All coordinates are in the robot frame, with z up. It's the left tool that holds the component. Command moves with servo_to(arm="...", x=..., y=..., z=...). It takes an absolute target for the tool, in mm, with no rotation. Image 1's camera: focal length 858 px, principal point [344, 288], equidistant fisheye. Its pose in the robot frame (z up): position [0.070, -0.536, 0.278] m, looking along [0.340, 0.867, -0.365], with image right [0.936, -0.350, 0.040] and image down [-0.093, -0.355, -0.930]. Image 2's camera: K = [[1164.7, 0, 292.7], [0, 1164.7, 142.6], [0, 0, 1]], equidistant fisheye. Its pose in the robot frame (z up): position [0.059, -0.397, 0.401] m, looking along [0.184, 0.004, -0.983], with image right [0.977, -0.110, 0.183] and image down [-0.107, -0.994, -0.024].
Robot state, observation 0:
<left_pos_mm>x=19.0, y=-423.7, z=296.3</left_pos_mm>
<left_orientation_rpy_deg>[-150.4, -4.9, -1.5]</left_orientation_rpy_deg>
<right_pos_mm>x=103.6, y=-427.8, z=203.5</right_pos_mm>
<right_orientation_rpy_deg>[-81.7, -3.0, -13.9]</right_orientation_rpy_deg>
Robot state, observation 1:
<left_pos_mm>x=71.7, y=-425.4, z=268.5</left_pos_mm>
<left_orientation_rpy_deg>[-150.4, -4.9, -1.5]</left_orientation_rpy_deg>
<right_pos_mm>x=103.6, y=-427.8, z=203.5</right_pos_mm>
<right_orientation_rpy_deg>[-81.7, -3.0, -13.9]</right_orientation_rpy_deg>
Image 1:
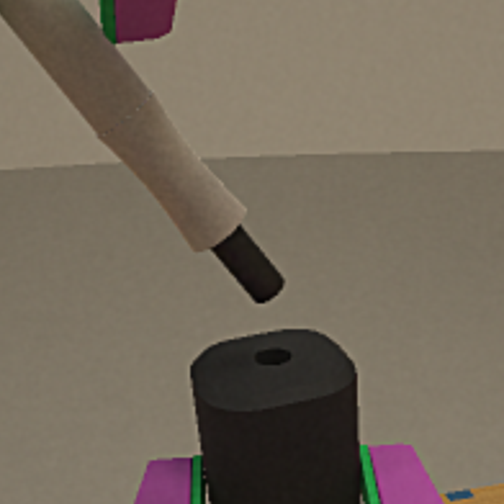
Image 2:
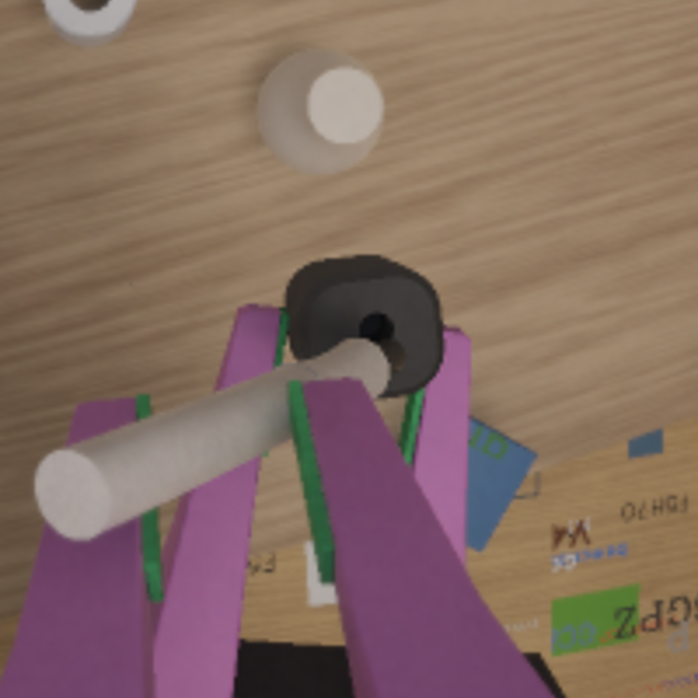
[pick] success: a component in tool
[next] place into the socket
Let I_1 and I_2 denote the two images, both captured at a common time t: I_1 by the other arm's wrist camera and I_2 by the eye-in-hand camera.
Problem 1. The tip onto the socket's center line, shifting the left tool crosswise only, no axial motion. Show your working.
Now at x=71.7, y=-425.4, z=268.5
Move by x=0.1, y=2.2, z=0.0
x: 71.7 + 0.1 = 71.8
y: -425.4 + 2.2 = -423.2
z: 268.5 + 0.0 = 268.5
=> servo_to(arm="left", x=71.8, y=-423.2, z=268.5)

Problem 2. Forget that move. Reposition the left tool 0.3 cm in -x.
servo_to(arm="left", x=68.7, y=-425.4, z=268.5)
